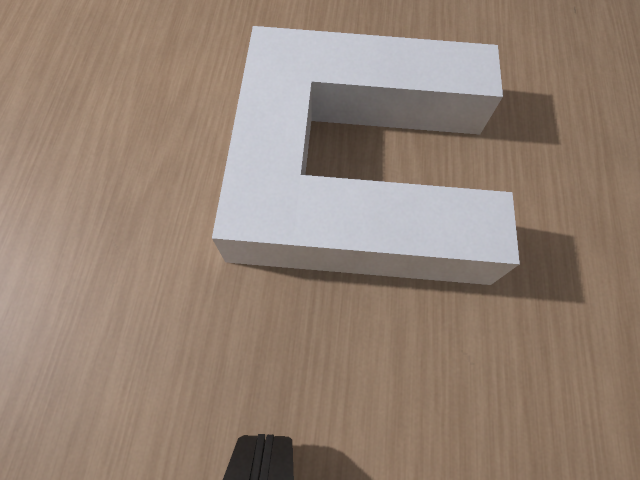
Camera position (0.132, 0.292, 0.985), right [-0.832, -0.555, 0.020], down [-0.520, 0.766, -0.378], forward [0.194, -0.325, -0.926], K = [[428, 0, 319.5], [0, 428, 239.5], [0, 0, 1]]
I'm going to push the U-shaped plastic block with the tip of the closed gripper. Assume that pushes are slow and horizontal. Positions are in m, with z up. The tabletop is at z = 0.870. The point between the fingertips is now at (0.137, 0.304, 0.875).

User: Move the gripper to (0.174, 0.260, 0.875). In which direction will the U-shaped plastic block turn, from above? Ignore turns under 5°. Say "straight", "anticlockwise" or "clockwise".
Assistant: clockwise
